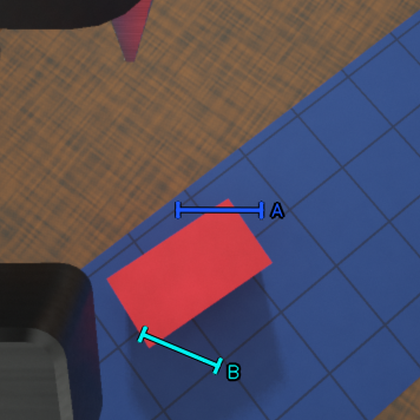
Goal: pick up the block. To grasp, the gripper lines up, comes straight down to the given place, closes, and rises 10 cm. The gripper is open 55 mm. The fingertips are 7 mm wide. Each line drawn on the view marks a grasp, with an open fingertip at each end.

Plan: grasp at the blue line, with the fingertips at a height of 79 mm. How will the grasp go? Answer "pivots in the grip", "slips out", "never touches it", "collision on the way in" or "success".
never touches it
